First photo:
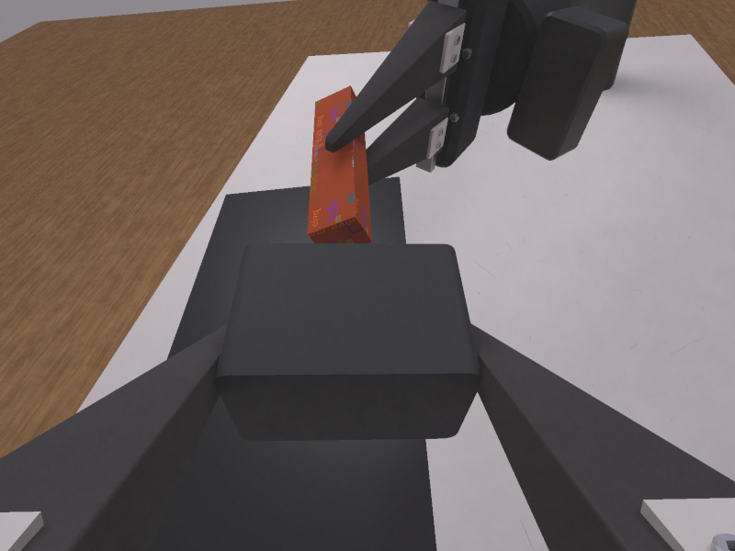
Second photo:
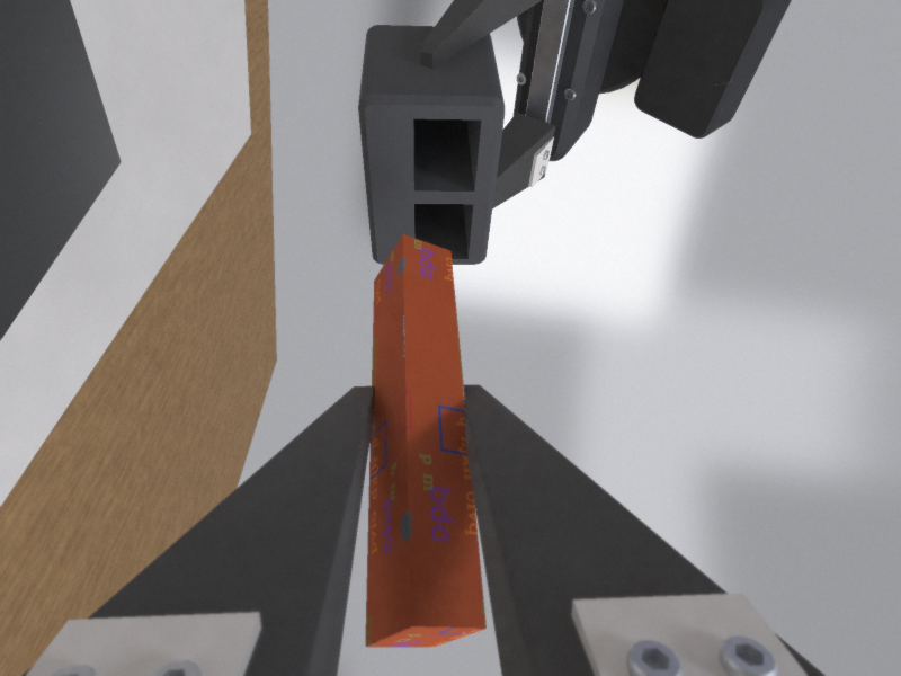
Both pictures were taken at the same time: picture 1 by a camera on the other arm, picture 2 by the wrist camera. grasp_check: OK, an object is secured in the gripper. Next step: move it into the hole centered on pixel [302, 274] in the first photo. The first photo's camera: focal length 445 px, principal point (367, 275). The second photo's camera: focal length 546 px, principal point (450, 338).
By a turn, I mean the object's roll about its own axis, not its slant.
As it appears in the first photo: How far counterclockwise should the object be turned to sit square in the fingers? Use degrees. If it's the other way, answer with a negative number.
-26
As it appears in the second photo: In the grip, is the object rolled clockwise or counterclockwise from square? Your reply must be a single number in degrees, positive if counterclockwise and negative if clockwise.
-26
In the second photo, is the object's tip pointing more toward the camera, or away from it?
Away
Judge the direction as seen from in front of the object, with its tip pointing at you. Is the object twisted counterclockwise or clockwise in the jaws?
Counterclockwise
